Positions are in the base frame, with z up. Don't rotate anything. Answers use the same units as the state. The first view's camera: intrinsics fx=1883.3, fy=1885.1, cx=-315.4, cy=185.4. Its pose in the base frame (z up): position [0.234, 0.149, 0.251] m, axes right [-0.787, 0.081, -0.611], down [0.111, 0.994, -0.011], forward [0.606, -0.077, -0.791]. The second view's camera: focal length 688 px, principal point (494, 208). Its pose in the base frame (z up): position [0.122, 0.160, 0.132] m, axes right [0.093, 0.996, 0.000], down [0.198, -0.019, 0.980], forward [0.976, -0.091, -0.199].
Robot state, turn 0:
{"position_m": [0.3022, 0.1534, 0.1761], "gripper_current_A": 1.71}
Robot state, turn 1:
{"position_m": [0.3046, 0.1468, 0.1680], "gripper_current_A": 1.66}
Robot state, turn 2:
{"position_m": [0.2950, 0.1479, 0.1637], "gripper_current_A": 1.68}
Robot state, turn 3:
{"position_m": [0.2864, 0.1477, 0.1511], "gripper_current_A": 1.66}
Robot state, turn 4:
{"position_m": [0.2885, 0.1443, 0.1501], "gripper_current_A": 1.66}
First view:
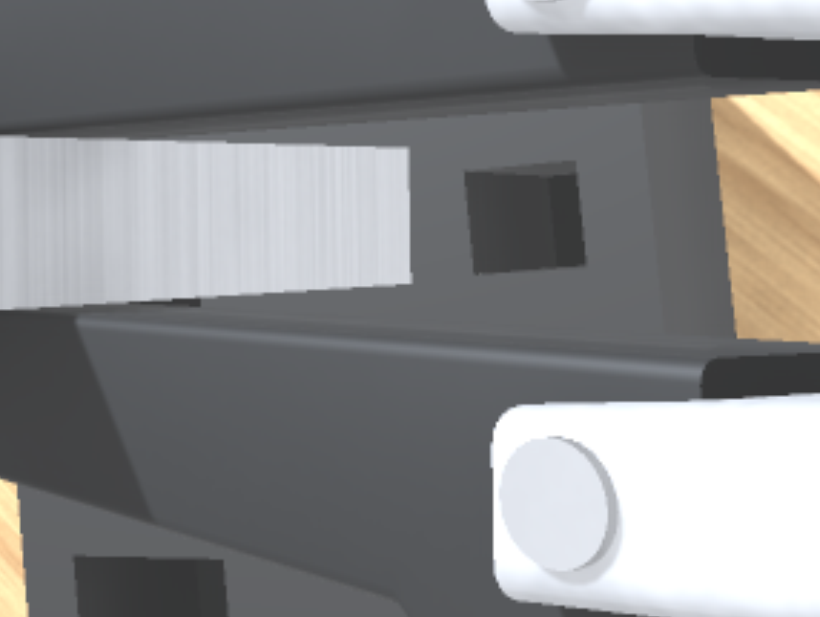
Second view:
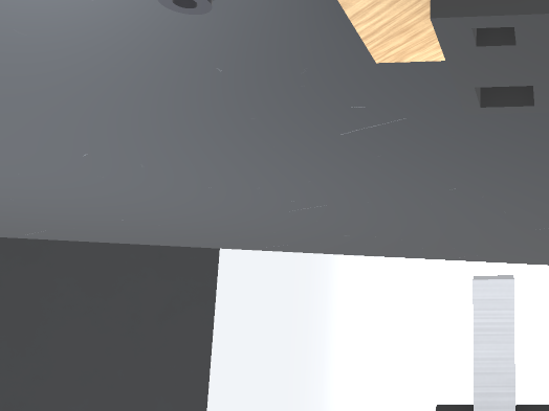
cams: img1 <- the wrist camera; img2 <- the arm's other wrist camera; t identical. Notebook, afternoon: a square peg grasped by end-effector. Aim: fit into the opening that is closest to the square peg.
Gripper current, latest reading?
1.66 A

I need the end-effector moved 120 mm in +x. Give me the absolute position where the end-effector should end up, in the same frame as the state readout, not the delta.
[0.4085, 0.1443, 0.1501]

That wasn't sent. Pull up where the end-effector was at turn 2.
[0.2950, 0.1479, 0.1637]

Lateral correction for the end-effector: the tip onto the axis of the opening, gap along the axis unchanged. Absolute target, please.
[0.2915, 0.1443, 0.1501]
